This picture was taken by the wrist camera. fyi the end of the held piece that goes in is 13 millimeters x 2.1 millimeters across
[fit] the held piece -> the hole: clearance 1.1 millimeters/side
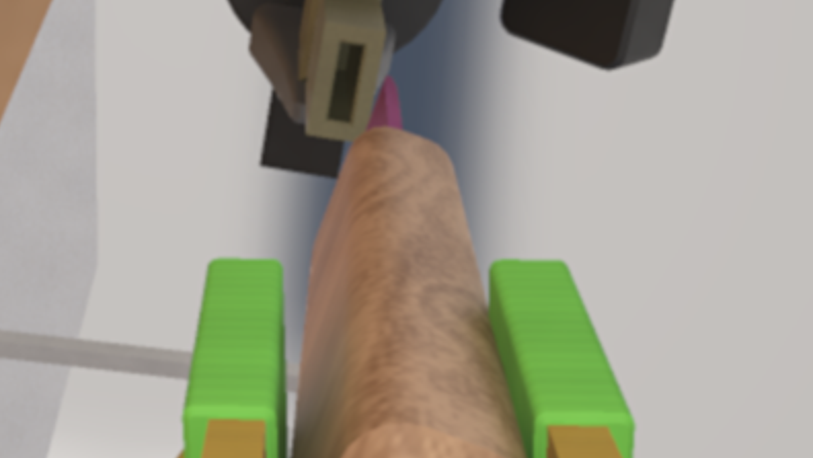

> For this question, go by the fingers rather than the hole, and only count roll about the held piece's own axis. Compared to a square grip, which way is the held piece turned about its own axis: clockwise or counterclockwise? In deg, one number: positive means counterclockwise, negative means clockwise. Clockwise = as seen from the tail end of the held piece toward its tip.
-21

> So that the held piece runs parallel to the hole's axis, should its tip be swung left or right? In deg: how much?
Left, 2°

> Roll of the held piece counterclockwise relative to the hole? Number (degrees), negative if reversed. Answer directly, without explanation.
-10

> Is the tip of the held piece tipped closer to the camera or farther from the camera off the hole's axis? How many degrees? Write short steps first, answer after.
If it were straight, the held piece would be seen about 22° from end-on
It's seen about 15° from end-on
Its tail end leans 22 - 15 = 7° closer to the camera, so its tip points farther from the camera
=> Farther, 7°

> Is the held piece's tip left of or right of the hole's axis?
Right

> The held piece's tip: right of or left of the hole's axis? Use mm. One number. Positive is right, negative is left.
4.9

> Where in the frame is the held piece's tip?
(376, 109)

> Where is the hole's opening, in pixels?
(345, 84)

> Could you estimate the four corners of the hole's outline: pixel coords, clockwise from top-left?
(340, 42), (364, 46), (350, 124), (326, 120)

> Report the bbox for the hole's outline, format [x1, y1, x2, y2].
[326, 42, 364, 124]

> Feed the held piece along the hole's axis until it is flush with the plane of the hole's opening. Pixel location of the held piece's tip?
(372, 81)

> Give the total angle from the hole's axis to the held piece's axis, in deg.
7°
